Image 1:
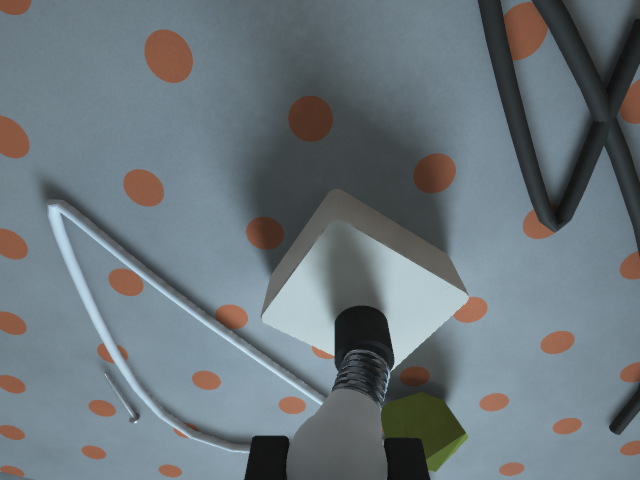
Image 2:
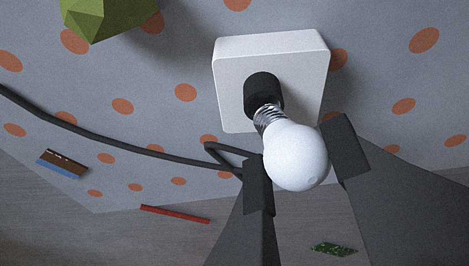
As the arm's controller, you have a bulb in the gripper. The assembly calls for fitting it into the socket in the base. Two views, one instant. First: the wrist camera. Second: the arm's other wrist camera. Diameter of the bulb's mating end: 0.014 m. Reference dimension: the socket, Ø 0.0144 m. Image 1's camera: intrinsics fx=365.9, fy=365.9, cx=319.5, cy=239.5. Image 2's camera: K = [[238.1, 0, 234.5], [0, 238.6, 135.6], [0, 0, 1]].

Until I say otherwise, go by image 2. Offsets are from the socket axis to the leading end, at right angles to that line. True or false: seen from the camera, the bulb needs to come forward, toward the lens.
True
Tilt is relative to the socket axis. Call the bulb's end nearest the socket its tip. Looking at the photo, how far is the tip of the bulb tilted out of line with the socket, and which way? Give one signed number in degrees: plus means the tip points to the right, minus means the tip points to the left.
-16°
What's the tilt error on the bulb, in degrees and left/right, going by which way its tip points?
16° left
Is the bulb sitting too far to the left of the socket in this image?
No
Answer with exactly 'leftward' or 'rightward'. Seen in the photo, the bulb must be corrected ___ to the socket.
leftward
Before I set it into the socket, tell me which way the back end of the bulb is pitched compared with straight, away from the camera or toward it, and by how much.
Toward the camera by 9°
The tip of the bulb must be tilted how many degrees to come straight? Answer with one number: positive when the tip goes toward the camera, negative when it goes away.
+9°
